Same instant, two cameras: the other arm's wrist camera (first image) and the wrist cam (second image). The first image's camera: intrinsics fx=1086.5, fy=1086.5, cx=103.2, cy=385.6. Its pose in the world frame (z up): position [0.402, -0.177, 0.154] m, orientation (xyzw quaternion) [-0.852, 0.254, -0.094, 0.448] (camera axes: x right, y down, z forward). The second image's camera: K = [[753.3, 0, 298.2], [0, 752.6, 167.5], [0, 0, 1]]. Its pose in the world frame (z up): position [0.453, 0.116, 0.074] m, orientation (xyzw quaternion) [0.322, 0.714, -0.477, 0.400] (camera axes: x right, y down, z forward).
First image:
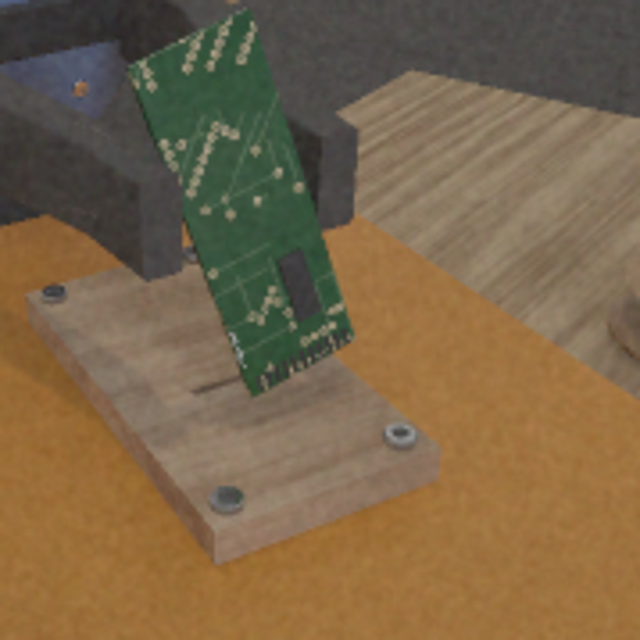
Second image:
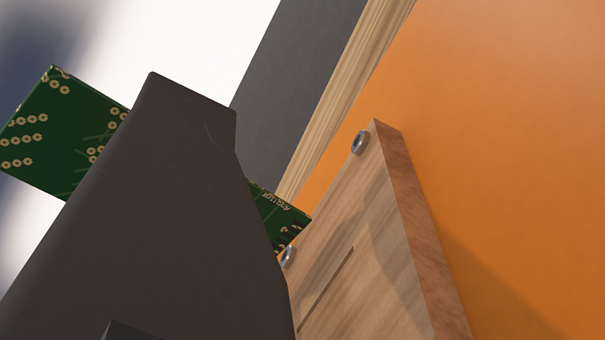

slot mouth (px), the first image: [245, 376]
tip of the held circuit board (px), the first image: [303, 368]
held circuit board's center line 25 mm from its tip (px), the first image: [264, 255]
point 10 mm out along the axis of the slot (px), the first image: [245, 336]
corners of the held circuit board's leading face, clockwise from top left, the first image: [249, 396], [352, 338], [356, 340], [253, 399]
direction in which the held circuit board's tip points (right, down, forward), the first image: [0.37, 0.83, 0.41]
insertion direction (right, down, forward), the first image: [0.07, 0.81, 0.58]
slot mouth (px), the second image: [324, 291]
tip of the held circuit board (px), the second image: [277, 253]
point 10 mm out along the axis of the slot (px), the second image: [283, 273]
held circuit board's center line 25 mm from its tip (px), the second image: [193, 208]
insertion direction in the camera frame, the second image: [0.88, 0.42, 0.23]
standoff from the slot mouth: 9.2 mm
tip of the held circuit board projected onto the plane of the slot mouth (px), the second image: [311, 269]
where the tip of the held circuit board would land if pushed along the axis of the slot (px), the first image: [301, 405]

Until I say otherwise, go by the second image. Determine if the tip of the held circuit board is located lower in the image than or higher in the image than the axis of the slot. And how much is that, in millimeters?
3.4 mm higher

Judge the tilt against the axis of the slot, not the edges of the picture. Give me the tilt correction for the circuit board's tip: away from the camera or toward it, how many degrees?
Toward the camera, 20°

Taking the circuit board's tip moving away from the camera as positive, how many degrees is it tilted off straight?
20°

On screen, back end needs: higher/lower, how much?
Lower, 3°

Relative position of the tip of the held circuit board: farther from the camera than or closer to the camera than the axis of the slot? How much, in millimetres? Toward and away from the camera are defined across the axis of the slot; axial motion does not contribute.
14.9 mm farther
